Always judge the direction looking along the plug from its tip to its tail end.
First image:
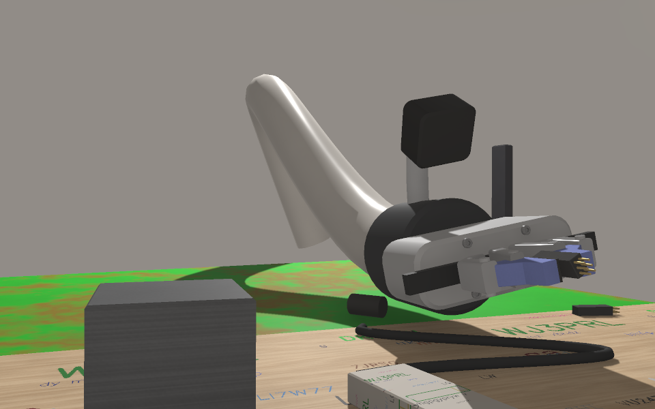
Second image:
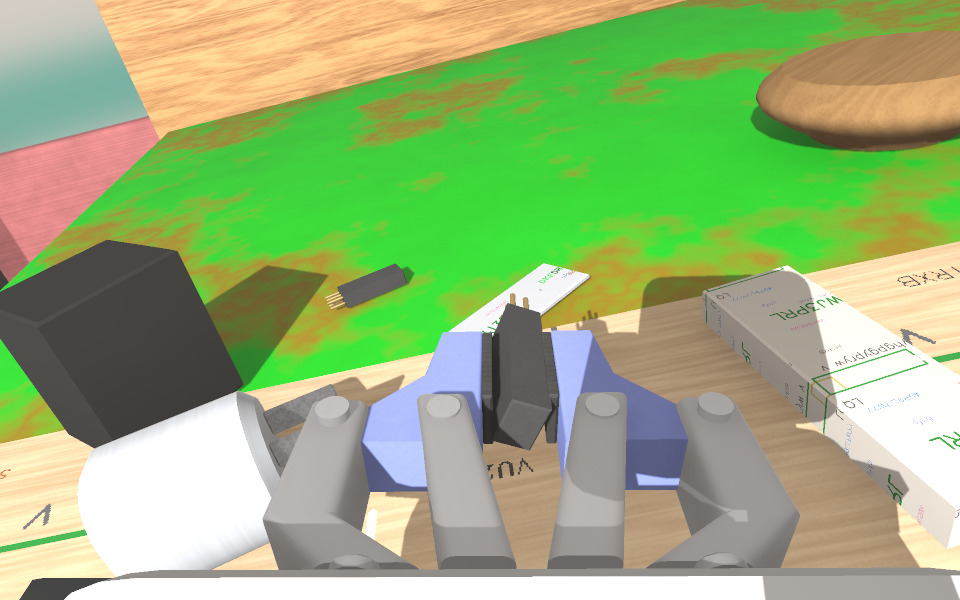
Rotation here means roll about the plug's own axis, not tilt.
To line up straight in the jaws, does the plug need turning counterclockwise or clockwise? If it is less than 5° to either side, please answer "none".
Clockwise
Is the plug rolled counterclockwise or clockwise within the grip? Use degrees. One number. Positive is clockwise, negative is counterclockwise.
-21
